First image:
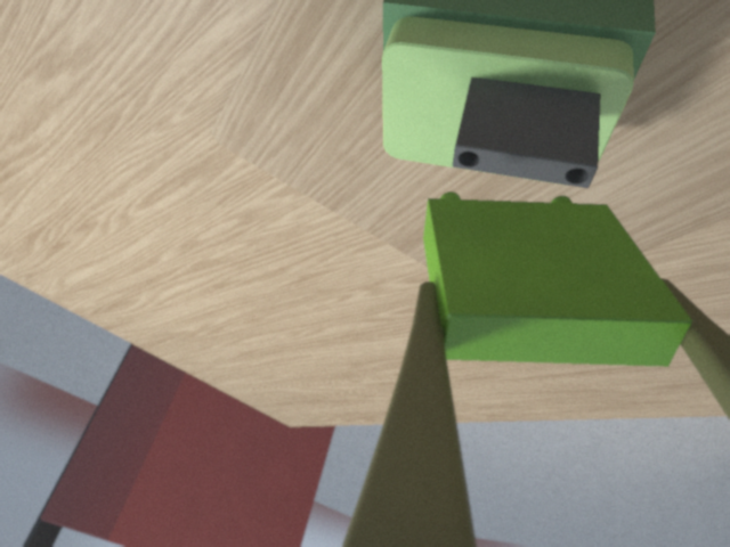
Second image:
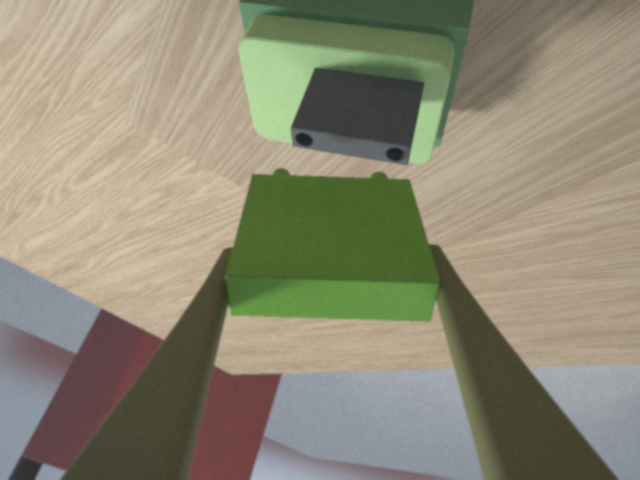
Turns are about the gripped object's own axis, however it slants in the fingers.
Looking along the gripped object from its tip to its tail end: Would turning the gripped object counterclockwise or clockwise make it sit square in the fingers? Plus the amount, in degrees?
Clockwise, 3.4°
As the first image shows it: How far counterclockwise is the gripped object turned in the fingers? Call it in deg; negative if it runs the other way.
-3.4
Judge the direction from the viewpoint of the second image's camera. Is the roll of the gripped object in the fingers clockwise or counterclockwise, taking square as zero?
Clockwise
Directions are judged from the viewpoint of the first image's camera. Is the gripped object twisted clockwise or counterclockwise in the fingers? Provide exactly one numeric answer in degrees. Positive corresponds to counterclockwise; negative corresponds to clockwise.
-3.4
